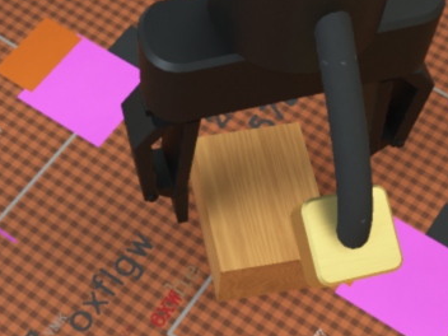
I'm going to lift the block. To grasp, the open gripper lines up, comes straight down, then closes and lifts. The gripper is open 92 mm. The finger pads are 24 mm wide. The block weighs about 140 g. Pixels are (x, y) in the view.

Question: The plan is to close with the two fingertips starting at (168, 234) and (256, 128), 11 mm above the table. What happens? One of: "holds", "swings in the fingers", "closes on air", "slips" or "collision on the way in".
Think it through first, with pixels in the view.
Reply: Way in: clear.
The fingers overlap it by 31 mm from their tips.
They meet a corner or a slope.
That's too steep for friction to hold.
Answer: slips
